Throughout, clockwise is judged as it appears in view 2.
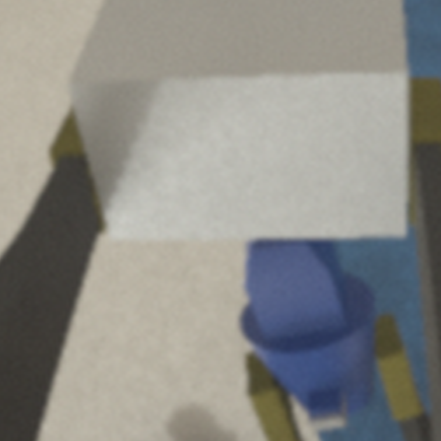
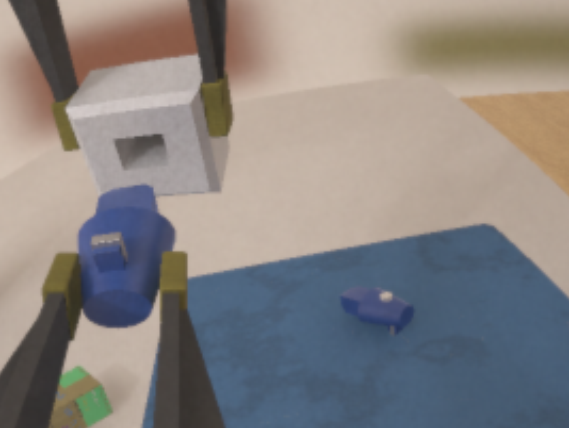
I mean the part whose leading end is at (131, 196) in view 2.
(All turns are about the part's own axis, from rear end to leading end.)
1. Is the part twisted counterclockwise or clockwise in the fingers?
Counterclockwise
